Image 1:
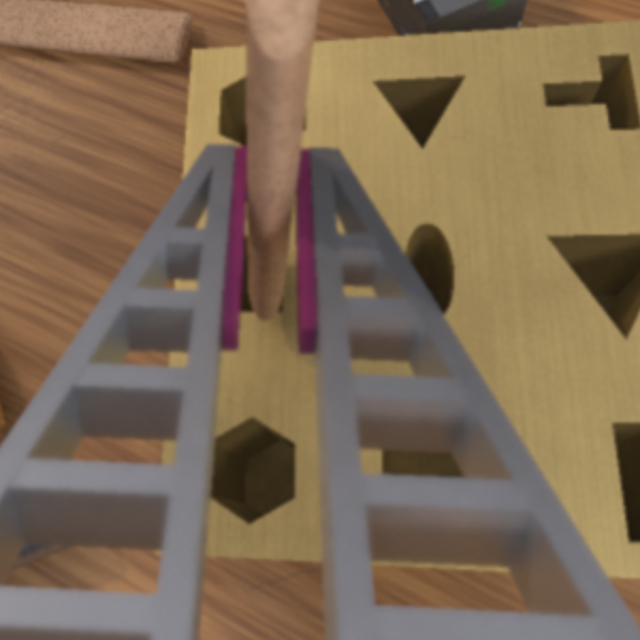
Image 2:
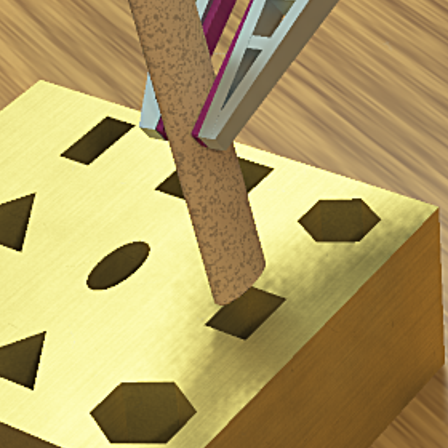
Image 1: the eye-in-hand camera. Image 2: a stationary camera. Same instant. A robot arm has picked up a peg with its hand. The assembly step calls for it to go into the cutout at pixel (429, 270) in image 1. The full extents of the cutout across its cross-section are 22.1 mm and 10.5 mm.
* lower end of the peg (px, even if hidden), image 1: (266, 279)
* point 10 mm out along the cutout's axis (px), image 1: (431, 256)
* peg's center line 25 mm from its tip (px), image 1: (268, 237)
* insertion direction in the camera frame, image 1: [0.18, 0.39, 0.91]
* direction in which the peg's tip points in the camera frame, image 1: [0.02, 0.42, 0.91]
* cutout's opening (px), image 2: (118, 265)
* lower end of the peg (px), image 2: (241, 285)
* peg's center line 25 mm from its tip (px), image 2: (217, 198)
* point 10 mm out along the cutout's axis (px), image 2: (114, 232)
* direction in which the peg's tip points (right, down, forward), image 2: [0.25, 0.85, 0.46]
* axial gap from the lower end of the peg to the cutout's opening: 5 mm
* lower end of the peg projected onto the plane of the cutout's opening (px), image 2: (242, 301)
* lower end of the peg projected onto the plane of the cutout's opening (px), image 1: (269, 285)
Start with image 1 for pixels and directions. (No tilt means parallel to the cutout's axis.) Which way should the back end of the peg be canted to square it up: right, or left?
It should be canted left.
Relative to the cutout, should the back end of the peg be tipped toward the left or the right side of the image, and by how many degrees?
Toward the left side, 9.3 degrees
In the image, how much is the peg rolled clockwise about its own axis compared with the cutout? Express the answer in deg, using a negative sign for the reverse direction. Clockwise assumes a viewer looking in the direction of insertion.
0.0
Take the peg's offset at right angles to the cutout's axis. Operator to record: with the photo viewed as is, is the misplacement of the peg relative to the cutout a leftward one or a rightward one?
Leftward
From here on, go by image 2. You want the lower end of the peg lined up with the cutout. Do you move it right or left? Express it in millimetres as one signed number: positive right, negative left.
-29
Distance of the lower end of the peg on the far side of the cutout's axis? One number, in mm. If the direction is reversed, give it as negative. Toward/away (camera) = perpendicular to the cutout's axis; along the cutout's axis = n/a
-20
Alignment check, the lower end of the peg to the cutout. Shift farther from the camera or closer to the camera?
farther
